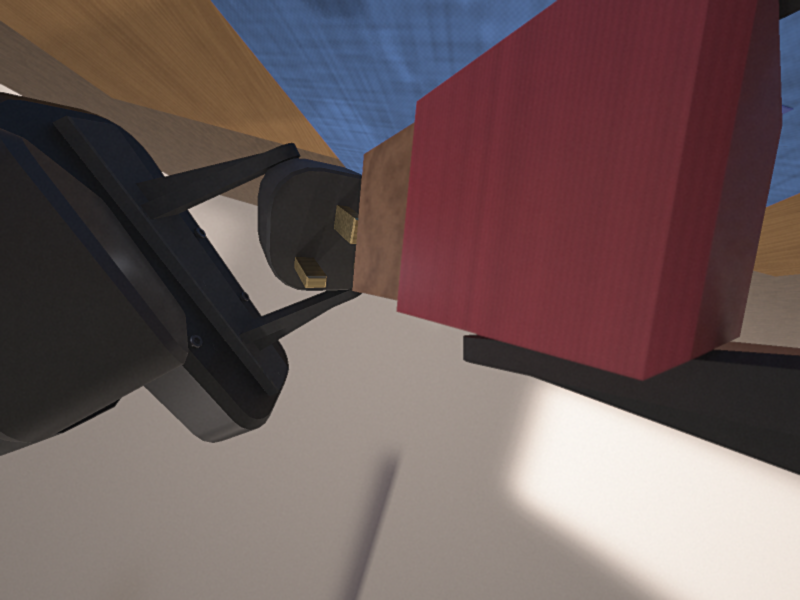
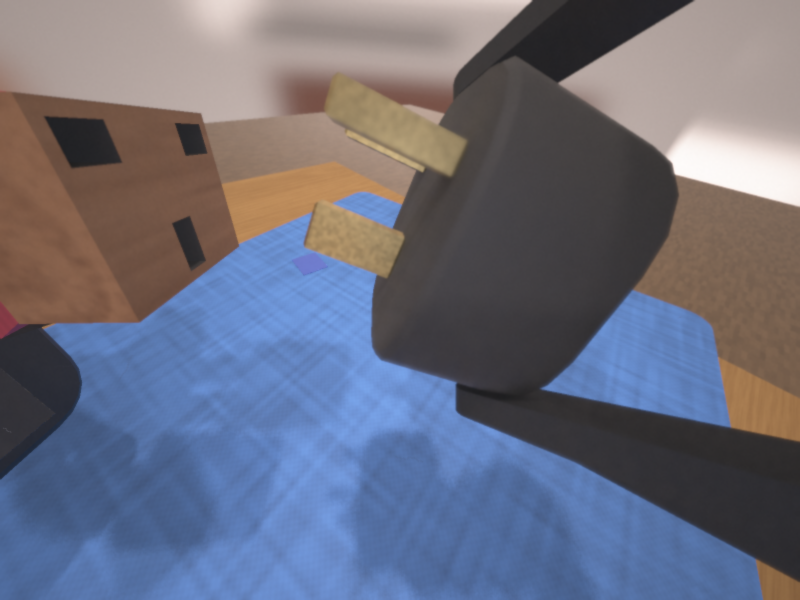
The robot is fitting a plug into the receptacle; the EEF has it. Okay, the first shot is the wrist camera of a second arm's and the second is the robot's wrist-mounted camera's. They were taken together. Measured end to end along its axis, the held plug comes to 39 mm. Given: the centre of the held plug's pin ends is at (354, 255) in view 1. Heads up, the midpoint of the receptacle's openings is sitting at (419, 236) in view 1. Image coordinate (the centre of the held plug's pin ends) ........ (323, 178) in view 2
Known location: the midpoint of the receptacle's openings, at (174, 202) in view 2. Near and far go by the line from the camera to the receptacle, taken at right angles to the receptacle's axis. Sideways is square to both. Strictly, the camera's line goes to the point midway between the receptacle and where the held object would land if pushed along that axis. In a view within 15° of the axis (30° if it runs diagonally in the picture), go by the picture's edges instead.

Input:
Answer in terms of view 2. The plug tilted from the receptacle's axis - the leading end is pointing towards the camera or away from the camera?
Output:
towards
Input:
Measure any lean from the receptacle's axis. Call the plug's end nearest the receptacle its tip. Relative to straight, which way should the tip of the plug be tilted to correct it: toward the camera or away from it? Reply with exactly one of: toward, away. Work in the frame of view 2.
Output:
away
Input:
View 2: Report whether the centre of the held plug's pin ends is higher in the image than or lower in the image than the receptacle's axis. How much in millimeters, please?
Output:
4.1 mm higher
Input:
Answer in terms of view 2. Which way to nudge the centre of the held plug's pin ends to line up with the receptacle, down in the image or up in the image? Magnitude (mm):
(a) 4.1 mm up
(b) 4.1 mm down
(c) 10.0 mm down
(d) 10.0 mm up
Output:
b
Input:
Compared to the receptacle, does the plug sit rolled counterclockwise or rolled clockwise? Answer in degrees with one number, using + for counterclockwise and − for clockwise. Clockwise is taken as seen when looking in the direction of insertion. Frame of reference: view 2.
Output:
-5
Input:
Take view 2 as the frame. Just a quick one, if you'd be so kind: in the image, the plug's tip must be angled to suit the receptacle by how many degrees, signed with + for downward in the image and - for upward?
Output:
+22°
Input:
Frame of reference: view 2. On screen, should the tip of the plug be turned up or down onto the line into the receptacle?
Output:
down
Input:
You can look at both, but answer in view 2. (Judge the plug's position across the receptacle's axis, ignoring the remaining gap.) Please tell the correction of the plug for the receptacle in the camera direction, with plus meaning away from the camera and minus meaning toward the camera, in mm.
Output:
+4.4 mm
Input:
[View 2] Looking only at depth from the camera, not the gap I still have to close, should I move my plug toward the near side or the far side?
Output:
Toward the far side.
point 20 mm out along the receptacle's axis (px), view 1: (377, 240)
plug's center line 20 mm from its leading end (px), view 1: (333, 234)
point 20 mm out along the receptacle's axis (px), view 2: (290, 203)
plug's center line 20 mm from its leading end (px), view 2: (433, 226)
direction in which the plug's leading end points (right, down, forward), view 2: [-0.92, -0.32, -0.24]
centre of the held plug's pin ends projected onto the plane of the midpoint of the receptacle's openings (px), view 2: (147, 176)
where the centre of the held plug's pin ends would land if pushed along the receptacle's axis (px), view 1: (405, 254)
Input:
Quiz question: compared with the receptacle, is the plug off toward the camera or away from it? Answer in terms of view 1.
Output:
Toward it
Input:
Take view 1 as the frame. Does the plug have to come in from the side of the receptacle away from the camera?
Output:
No
